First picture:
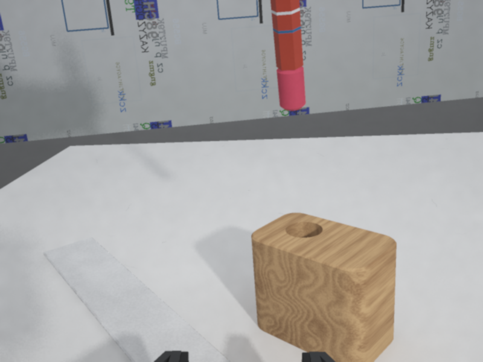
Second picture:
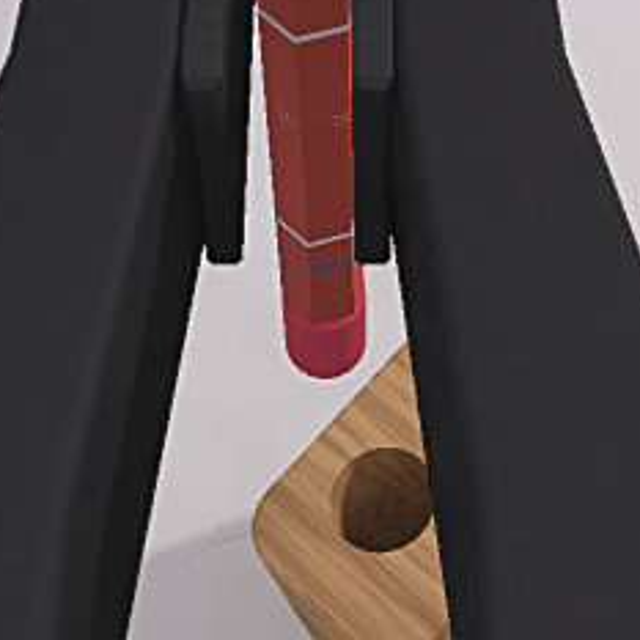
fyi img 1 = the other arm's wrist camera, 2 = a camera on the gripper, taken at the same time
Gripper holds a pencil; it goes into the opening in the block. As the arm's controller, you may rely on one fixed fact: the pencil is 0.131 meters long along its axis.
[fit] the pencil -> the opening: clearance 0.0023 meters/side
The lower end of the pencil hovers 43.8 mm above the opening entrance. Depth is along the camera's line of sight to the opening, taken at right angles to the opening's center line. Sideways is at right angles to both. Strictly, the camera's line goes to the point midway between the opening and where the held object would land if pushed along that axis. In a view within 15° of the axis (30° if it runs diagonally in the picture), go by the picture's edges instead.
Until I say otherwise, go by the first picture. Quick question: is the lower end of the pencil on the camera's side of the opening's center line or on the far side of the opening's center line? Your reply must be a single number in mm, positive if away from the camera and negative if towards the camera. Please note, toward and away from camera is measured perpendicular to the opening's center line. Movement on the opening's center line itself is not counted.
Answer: -3.4
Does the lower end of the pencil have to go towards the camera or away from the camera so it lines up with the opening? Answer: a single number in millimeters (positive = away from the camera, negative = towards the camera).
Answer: +3.4
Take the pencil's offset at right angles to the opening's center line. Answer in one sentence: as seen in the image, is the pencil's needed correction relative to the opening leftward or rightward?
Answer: Its needed correction is rightward.
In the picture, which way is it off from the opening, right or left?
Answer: left
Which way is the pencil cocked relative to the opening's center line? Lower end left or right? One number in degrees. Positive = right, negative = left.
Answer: +1.9
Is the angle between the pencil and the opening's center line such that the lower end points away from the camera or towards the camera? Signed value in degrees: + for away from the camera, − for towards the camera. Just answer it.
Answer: +12.0
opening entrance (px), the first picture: [304, 229]
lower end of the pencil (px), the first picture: [292, 106]
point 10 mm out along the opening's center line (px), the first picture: [303, 202]
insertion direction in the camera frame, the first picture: [0.07, 0.94, 0.33]
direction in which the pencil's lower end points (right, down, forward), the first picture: [0.12, 0.85, 0.52]
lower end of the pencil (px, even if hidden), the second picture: [326, 344]
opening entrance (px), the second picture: [382, 499]
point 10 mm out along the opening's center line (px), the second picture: [365, 463]
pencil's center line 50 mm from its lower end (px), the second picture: [313, 82]
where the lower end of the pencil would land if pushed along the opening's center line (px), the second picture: [409, 518]
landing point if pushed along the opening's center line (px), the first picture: [297, 234]
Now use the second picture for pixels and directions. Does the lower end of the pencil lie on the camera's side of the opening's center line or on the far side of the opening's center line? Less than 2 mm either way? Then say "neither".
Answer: camera's side
